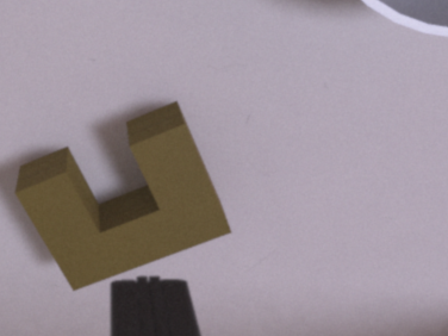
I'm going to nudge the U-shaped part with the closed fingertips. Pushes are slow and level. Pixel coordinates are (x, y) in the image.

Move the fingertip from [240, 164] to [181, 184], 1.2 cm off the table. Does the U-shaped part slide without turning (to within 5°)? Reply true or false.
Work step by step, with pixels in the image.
In the image, it goes mostly left.
The center of mass is at [126, 204].
The push's line passes through the center of mass.
Pushing left, through the center of mass, slides it with almost no turn.
Answer: true
